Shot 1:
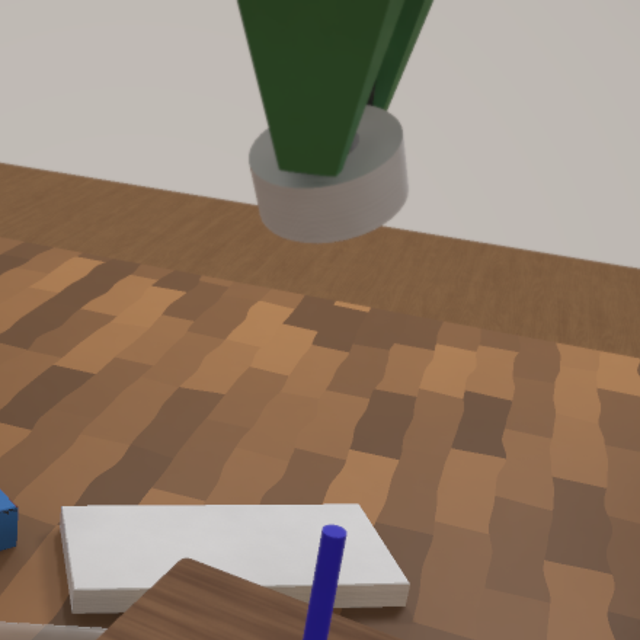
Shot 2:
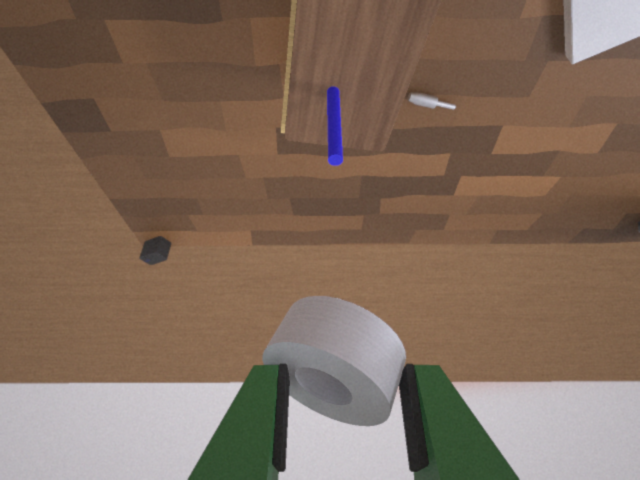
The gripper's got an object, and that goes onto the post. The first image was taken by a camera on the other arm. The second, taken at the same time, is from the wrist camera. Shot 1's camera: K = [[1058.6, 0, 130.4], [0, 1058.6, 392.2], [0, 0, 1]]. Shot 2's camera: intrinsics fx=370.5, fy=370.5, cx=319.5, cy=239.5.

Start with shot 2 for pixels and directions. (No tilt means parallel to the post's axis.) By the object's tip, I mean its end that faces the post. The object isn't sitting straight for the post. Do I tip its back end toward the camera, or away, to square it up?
Away
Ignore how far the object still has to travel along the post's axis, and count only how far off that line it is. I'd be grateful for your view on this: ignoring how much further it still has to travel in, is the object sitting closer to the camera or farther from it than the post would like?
closer
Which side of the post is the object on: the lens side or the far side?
the lens side
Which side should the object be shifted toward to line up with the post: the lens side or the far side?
the far side
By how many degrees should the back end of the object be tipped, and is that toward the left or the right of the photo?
22.8°, toward the right.
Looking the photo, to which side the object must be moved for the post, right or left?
Left
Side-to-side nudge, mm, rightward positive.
-1 mm
